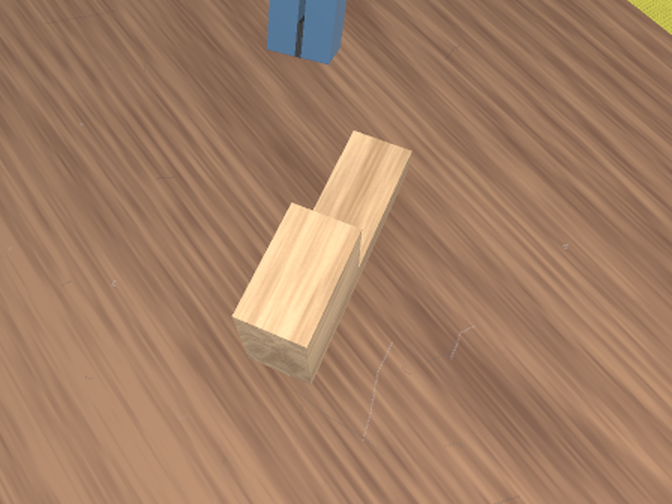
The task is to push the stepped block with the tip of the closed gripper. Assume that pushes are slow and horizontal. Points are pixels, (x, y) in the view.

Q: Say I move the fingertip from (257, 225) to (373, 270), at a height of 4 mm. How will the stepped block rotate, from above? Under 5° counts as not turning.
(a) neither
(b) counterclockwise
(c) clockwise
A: c
